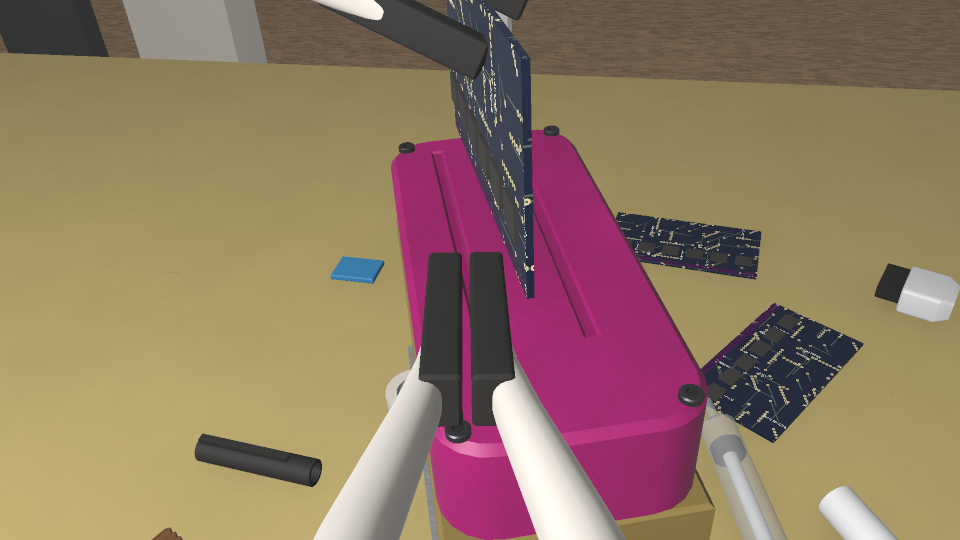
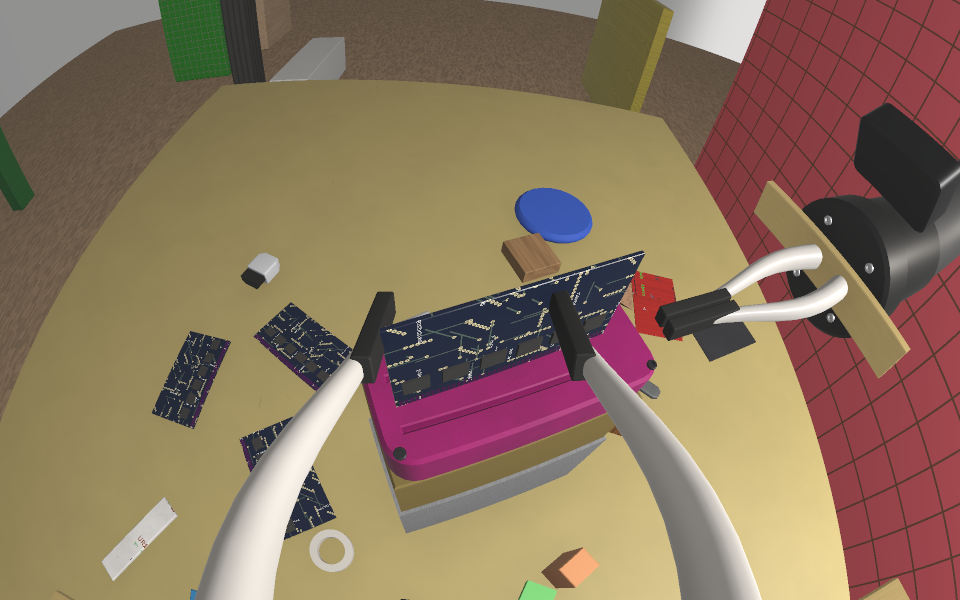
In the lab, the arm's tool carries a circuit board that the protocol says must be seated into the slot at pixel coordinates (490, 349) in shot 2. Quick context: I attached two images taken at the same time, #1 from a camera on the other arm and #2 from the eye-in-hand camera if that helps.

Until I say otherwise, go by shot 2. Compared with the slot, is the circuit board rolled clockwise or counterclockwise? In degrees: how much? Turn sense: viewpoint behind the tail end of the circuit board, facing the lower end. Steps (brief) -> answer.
Across its lower end, its midline runs from (401,403) to (597,334)
Matched to the slot, that would run from (400,400) to (598,336)
So it's rolled about 2° counterclockwise
Answer: Counterclockwise, 2°

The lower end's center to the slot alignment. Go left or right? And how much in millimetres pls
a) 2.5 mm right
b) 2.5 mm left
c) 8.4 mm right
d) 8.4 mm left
d

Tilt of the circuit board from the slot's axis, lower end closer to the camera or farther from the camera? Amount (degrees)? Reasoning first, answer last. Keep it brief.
If it were straight, the circuit board would be seen about 31° from end-on
It's seen about 29° from end-on
Its tail end leans 31 - 29 = 2° closer to the camera, so its lower end points farther from the camera
Answer: Farther, 2°

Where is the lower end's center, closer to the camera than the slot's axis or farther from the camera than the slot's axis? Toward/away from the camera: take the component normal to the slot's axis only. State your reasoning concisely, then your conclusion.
Shot 2: lower end at (507,367), slot at (490,349)
Shot 1: lower end at (487,196), slot at (544,221)
Let g be the gap along the axis, d the offset away from shot 2's camera, and s the offset to the right in shot 2
s ≈ 8.4 mm
In shot 2 it looks -4.9 mm out along the axis: 0.54 g + 0.84 d - 0.04 s = -4.9
In shot 1 it looks 6.3 mm out along the axis: 0.84 g - 0.23 d - 0.49 s = 6.3
Solving: g = 9.3 mm, d = -11.4 mm
Answer: Closer

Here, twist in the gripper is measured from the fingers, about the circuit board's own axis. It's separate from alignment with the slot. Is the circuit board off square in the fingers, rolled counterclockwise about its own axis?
Yes
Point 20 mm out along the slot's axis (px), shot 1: (544,151)
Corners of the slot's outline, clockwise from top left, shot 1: (508,145), (516,145), (595,329), (584,330)
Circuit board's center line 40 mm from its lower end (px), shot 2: (524,304)
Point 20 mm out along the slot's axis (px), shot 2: (498,322)
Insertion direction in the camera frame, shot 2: [-0.12, 0.61, 0.78]
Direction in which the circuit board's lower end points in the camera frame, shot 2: [-0.08, 0.61, 0.79]
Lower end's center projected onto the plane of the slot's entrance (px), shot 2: (503,378)
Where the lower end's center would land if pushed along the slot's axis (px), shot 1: (489,227)
